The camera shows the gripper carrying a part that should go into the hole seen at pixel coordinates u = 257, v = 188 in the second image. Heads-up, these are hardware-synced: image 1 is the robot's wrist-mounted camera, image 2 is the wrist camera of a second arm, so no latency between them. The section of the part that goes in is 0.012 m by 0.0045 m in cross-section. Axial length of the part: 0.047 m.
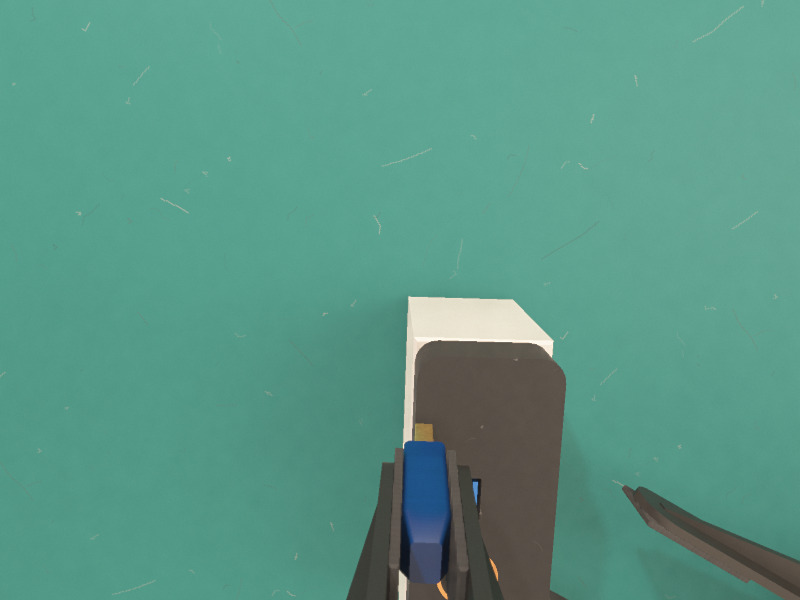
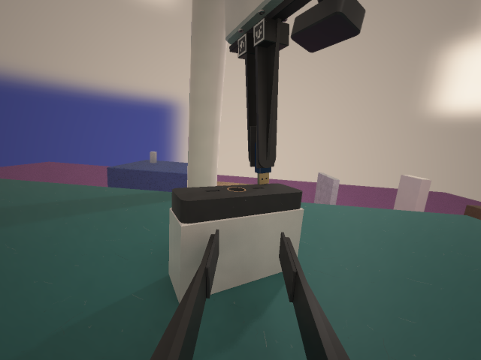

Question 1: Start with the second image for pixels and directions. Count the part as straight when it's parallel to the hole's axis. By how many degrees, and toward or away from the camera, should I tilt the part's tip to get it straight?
2 degrees, toward the camera.
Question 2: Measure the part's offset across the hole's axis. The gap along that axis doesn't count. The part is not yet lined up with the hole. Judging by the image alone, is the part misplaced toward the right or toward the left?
Toward the right
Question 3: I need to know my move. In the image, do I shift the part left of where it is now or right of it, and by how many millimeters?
Left of it, 5 mm
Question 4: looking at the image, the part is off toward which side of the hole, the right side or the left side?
the right side
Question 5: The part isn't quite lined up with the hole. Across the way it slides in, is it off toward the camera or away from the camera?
away
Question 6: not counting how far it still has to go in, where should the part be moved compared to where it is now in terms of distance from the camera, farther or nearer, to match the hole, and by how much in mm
nearer, 20 mm
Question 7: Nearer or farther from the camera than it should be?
farther
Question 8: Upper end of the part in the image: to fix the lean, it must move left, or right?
right
